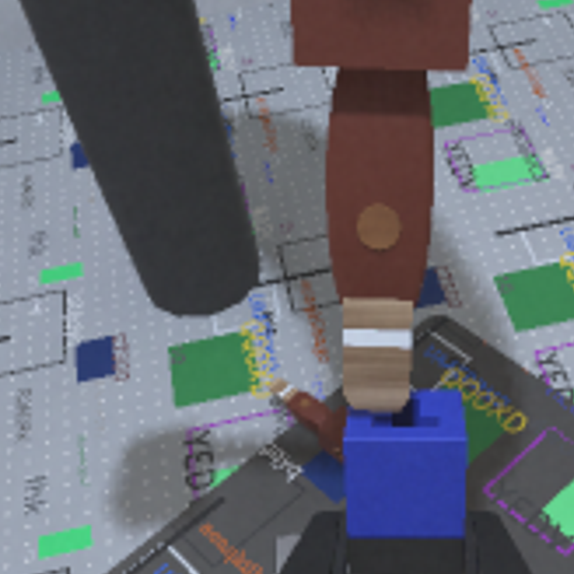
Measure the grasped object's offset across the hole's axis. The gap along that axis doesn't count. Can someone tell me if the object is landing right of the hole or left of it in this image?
It's landing left of it.
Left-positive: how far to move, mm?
-4.2 mm
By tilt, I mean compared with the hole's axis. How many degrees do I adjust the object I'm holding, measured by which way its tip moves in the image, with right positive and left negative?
2°
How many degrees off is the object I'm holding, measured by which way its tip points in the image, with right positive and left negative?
-2°
